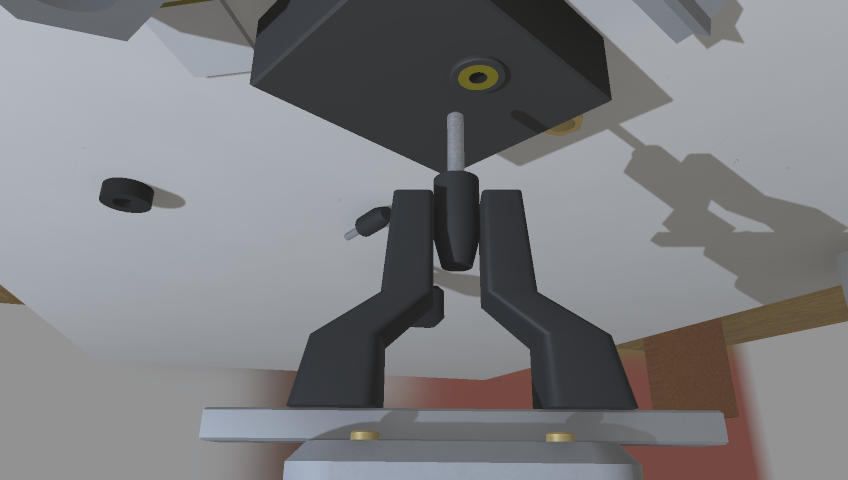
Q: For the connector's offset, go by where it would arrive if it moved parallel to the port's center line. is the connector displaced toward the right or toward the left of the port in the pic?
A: toward the left
